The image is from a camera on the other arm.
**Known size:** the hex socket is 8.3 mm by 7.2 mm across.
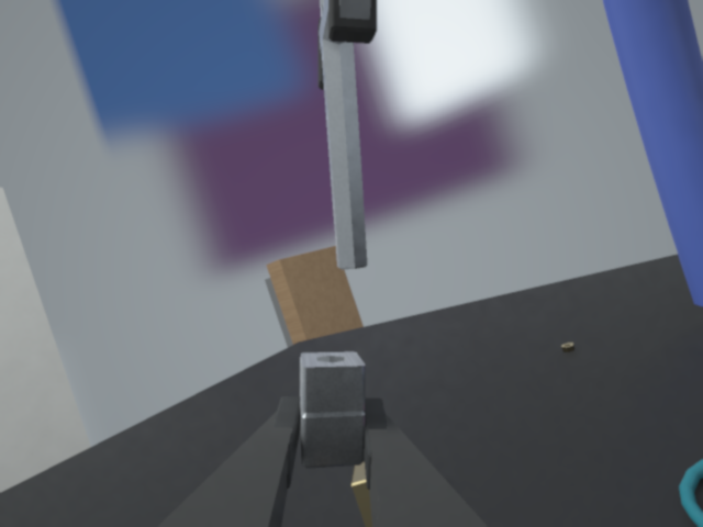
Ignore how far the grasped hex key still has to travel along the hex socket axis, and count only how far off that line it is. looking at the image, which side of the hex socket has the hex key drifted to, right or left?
right
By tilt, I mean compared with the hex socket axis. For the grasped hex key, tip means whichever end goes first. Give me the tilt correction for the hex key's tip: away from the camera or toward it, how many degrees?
Toward the camera, 7°
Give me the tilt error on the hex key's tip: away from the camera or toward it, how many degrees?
Away from the camera, 7°
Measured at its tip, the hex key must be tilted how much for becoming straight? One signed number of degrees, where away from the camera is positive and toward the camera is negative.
-7°
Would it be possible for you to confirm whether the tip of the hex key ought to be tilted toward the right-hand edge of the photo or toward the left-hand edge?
It ought to be tilted toward the left-hand edge.
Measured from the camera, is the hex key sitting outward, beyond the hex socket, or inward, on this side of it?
Inward
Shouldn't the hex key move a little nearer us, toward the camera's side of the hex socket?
No
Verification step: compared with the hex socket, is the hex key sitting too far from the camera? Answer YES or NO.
NO
